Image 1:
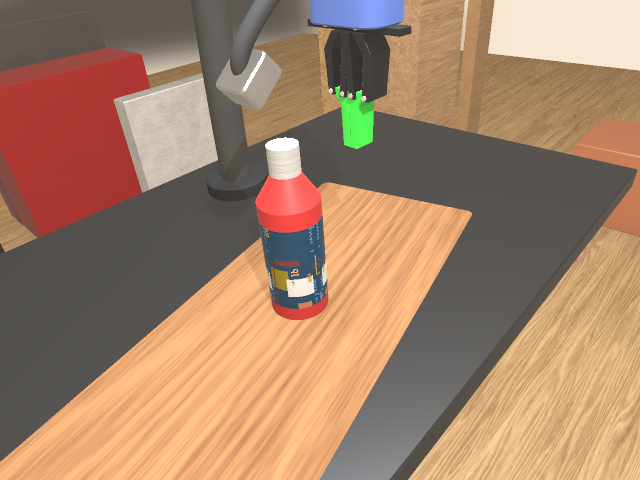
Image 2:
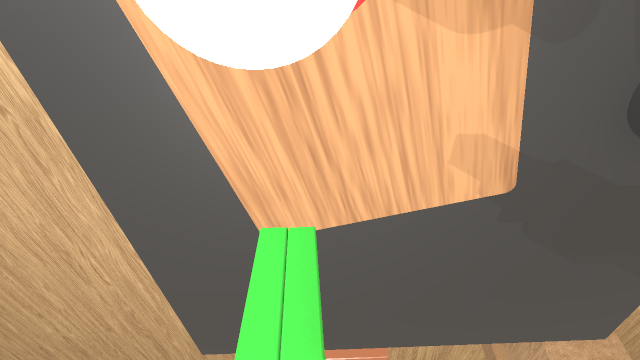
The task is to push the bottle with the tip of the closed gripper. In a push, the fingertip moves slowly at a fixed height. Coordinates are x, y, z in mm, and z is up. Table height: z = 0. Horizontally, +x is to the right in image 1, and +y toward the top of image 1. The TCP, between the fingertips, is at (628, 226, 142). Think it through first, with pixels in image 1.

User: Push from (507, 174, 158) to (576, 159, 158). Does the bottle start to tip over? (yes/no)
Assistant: Center of mass: (293, 243)
Path: (223, 157) to (301, 160)
The push is 158 mm up, and the edge of the base is 29 mm past the center of mass.
Tipping takes table friction over about 0.2, and most tables have more.
Answer: yes
